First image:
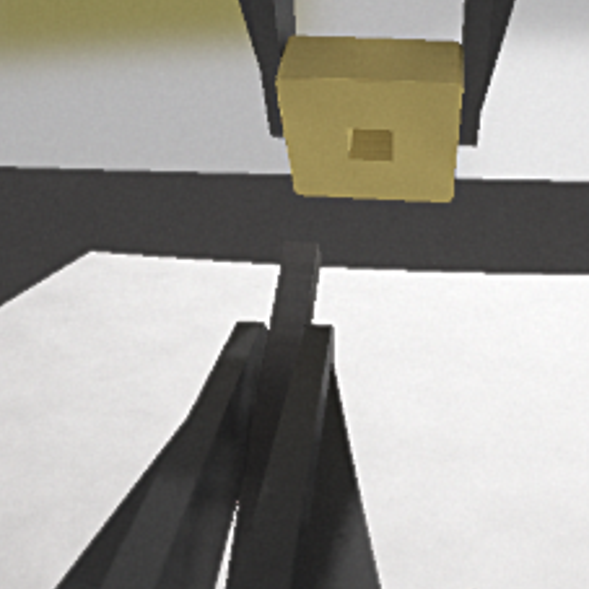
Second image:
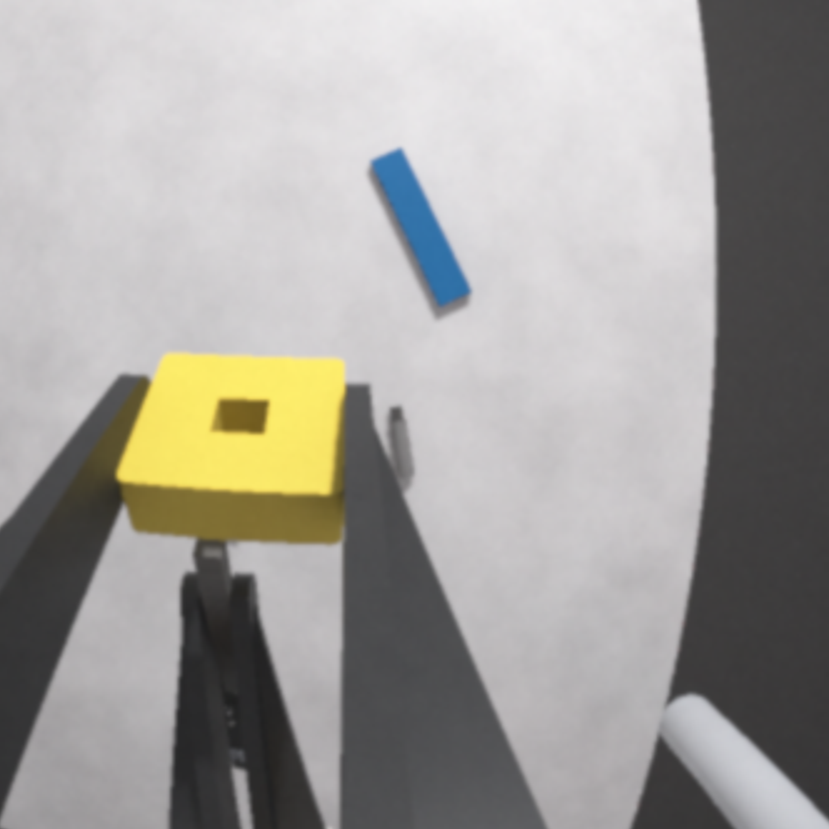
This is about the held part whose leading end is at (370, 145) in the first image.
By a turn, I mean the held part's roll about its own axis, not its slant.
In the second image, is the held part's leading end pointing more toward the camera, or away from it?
Away
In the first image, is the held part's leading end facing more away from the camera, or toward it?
Toward
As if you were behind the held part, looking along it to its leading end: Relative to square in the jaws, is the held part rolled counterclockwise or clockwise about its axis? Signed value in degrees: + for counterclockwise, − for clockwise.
0
